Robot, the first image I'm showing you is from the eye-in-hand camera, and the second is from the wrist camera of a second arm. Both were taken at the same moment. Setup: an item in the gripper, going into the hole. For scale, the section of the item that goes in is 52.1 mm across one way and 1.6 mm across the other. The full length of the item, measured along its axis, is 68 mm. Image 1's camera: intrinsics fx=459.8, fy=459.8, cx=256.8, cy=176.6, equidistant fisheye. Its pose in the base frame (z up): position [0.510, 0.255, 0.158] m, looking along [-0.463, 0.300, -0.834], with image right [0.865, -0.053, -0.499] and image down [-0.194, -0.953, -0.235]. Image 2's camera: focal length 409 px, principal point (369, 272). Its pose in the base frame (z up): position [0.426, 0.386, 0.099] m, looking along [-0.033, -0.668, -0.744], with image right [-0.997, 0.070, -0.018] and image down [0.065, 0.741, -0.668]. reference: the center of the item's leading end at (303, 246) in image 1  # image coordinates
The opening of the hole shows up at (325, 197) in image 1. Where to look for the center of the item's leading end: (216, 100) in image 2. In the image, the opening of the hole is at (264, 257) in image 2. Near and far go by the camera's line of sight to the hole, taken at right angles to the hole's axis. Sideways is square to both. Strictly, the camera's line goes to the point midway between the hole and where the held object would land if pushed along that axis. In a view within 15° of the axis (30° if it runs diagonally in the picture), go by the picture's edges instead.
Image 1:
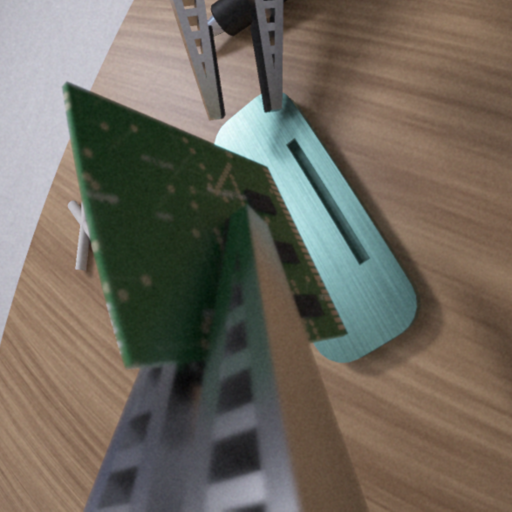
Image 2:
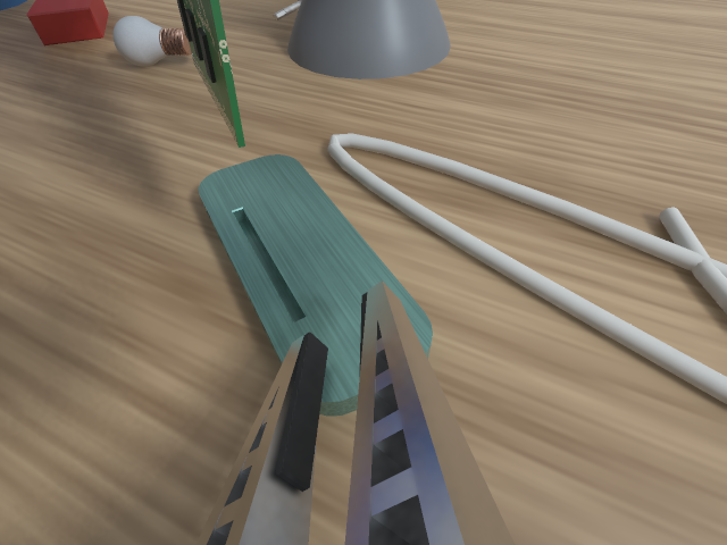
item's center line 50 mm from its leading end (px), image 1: (166, 218)
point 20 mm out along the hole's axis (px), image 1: (302, 185)
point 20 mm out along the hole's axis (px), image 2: (249, 206)
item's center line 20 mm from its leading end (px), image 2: (198, 18)
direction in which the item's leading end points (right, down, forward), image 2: [-0.06, 0.67, 0.74]
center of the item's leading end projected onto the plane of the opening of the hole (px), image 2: (250, 212)
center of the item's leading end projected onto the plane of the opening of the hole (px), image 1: (351, 257)
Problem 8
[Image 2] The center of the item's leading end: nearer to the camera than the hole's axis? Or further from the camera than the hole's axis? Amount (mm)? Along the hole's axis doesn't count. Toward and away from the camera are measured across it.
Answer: further, 24 mm
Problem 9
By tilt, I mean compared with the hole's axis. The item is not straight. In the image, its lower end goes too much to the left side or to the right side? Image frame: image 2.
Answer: left
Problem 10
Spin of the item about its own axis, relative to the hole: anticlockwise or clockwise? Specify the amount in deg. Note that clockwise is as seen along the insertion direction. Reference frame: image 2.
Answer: clockwise, 3 deg
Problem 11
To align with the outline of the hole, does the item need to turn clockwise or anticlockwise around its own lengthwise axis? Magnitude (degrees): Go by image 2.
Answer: anticlockwise, 3 deg
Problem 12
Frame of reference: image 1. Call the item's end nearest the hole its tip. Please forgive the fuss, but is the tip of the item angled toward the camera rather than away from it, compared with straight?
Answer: Yes
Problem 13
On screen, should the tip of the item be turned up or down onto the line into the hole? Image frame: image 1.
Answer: down
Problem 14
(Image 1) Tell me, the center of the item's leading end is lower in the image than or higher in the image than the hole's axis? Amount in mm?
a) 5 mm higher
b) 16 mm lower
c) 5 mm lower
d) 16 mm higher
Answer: b
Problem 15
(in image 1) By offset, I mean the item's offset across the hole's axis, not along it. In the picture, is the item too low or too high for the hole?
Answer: It's too low in the picture.
